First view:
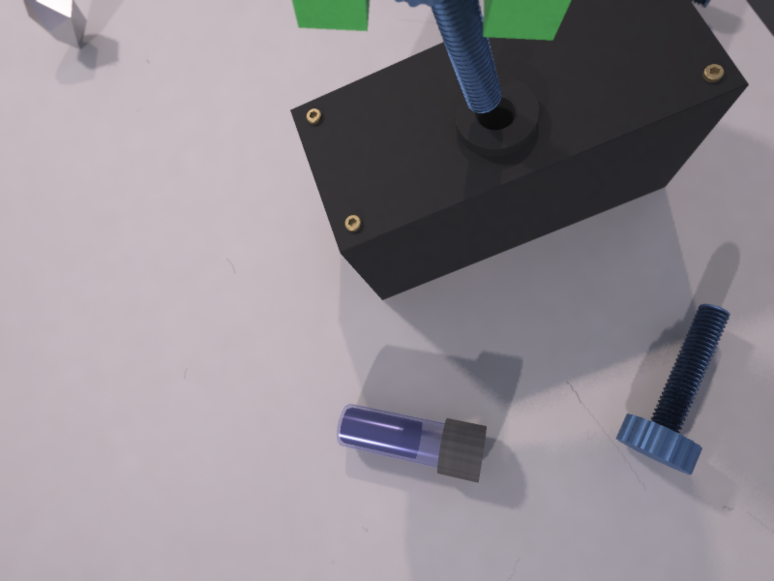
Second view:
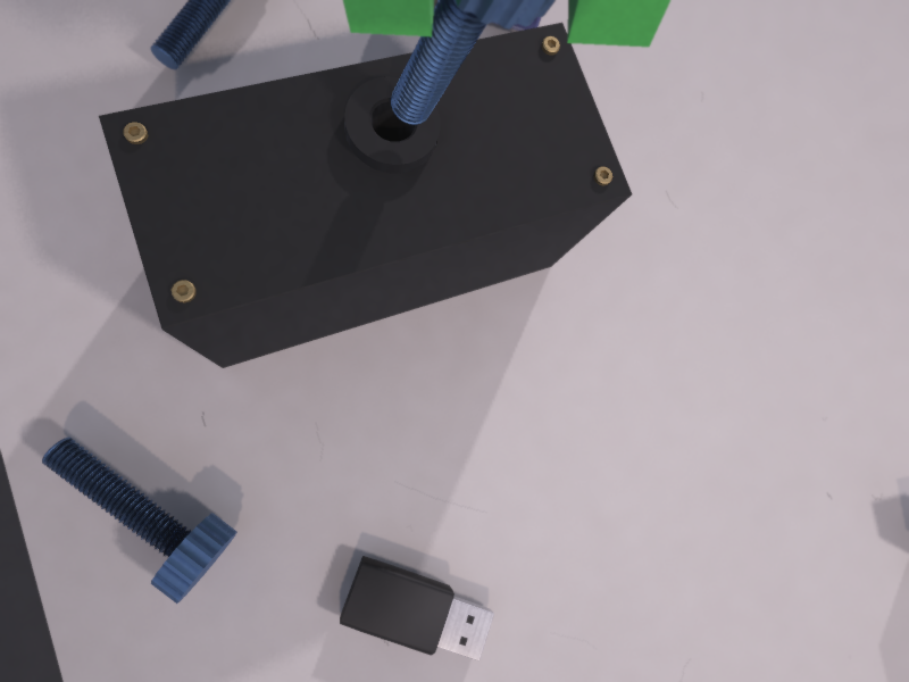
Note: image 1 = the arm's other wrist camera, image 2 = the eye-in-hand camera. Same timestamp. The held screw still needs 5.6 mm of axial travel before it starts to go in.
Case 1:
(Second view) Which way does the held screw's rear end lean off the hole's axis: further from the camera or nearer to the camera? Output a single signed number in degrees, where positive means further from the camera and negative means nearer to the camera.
0
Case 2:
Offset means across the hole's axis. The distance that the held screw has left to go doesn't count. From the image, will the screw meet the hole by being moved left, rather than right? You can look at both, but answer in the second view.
Yes
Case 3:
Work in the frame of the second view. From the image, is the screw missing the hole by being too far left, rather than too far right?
No
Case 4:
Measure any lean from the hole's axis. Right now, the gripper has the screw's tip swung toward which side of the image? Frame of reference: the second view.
Left
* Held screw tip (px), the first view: [484, 98]
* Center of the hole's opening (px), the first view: [496, 112]
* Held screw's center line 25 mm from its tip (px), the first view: [457, 13]
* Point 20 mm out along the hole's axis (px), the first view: [499, 51]
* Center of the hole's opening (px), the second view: [393, 120]
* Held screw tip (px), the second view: [409, 106]
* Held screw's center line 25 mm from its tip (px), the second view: [458, 20]
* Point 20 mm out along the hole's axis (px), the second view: [402, 53]
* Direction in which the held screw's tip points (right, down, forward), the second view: [-0.36, 0.14, 0.92]
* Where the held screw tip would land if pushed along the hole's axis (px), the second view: [407, 122]
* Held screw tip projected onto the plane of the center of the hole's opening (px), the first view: [484, 113]
